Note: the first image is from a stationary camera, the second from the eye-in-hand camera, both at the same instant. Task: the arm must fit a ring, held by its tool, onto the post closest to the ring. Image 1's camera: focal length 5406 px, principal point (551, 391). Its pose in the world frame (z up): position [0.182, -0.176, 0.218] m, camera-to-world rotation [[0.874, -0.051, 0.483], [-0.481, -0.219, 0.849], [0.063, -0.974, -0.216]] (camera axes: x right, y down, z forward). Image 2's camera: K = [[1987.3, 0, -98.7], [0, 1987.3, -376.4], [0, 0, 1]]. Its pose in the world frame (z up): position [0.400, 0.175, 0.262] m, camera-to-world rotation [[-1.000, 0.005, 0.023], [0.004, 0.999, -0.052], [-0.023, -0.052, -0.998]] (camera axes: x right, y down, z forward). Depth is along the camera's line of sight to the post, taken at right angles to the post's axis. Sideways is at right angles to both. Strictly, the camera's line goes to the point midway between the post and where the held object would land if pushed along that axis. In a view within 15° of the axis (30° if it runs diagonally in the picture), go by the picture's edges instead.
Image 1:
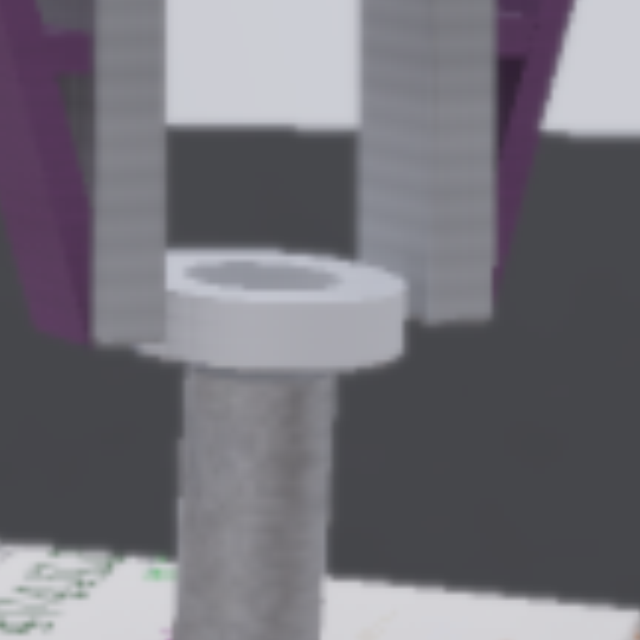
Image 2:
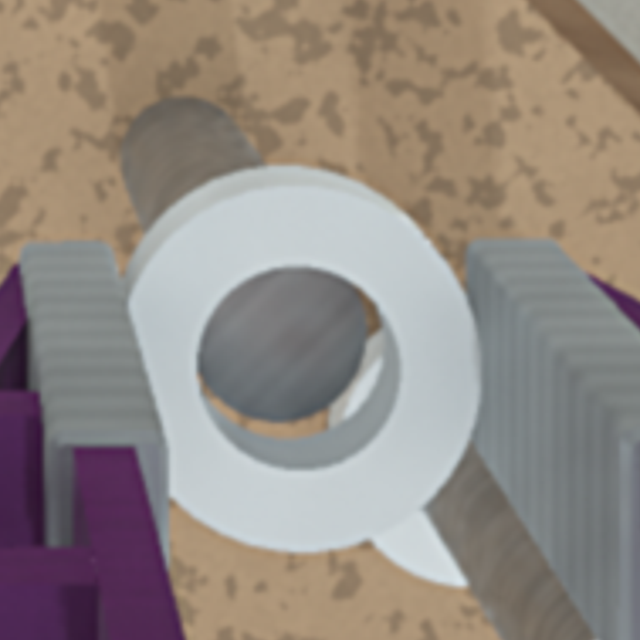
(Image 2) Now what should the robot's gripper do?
It's lined up and straight, so push it straight on.
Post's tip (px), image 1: (260, 366)
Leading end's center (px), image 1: (259, 343)
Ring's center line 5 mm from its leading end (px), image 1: (263, 284)
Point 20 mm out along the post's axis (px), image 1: (273, 129)
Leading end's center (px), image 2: (285, 339)
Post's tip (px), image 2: (277, 331)
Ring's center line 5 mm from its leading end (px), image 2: (296, 364)
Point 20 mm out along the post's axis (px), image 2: (332, 433)
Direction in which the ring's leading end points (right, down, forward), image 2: [0.04, 0.03, 1.00]
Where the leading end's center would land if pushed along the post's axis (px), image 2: (280, 331)
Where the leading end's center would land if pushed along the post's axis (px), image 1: (258, 366)
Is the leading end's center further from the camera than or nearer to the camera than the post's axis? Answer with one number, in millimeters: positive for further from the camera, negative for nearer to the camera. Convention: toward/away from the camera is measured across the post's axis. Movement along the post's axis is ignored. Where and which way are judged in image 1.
-0.1
